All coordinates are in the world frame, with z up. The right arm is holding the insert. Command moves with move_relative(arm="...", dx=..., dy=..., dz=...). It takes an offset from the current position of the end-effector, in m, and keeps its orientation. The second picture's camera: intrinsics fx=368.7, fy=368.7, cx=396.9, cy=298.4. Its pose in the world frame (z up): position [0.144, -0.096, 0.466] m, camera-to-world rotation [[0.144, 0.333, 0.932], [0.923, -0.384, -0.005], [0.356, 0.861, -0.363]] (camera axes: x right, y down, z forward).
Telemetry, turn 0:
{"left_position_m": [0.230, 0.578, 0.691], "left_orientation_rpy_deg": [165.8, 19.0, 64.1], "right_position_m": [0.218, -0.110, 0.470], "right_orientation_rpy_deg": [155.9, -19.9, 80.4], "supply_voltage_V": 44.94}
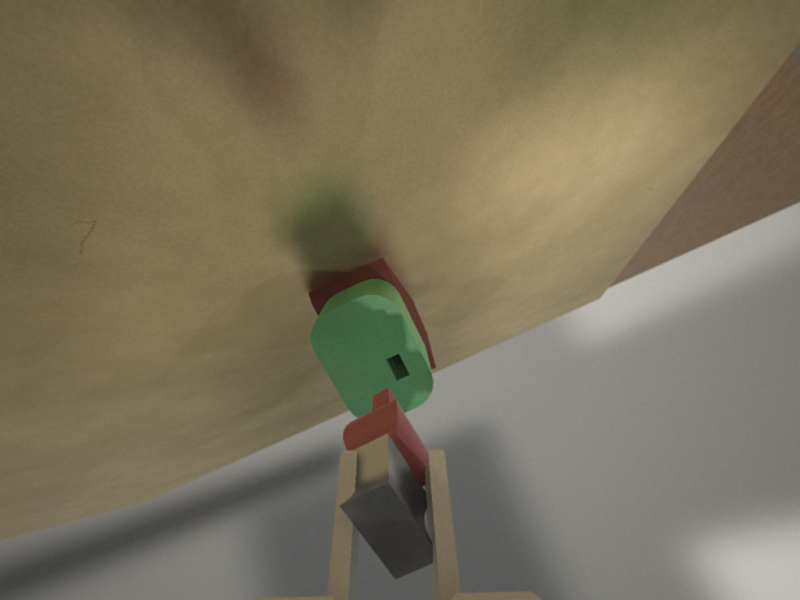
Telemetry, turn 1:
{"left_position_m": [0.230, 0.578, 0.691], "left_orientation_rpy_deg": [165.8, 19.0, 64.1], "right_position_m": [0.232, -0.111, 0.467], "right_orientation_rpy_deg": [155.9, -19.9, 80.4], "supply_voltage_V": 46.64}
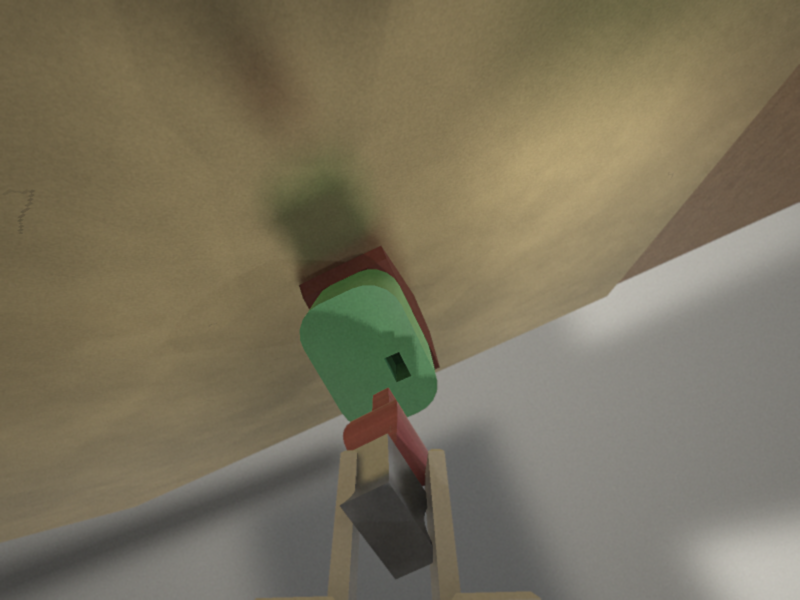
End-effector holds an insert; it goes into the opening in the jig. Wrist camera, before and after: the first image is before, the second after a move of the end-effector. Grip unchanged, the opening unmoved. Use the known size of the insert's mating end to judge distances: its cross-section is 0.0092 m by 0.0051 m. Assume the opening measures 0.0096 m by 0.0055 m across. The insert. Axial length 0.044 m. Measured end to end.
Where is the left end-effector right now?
[0.230, 0.578, 0.691]

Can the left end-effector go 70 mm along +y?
move_relative(arm="left", dx=0.000, dy=0.070, dz=0.000)
